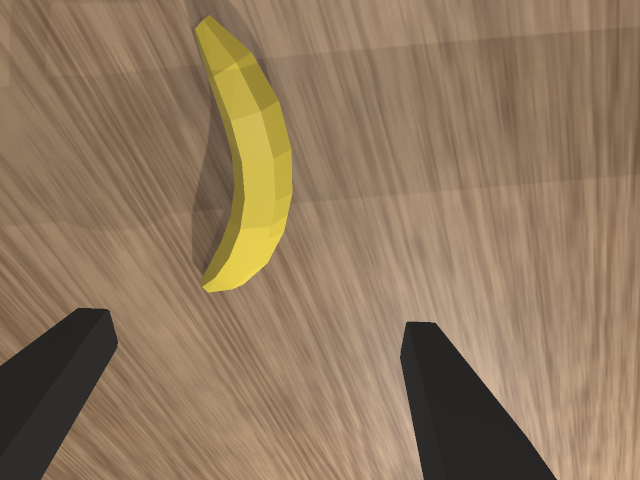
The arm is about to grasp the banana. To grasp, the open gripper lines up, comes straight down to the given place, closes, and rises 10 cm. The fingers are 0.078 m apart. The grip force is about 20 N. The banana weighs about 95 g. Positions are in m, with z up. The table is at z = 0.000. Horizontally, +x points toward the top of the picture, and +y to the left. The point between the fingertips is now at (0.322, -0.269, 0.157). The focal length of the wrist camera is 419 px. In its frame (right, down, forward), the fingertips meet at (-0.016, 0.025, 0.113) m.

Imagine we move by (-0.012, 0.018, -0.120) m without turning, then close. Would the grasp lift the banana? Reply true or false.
false

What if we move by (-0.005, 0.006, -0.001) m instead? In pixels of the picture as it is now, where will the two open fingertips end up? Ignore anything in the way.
(100, 338) and (380, 350)
